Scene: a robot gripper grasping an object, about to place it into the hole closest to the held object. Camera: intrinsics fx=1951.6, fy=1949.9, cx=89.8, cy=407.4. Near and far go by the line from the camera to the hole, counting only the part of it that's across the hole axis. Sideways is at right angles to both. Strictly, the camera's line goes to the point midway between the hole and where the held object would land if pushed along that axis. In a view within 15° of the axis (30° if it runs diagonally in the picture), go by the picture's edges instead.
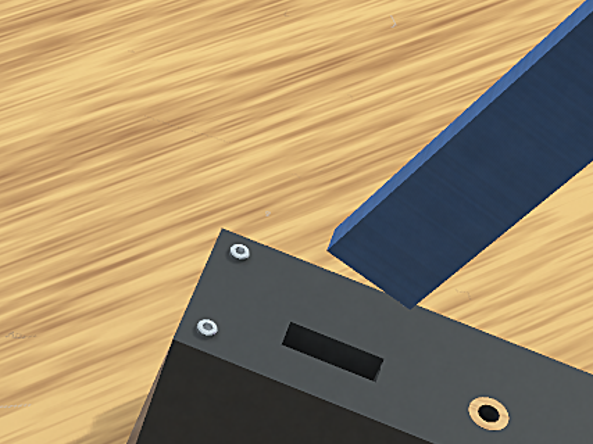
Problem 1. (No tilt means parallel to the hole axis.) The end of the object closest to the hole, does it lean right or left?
It leans left.

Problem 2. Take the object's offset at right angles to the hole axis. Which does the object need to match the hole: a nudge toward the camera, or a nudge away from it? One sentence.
It needs a nudge away from the camera.
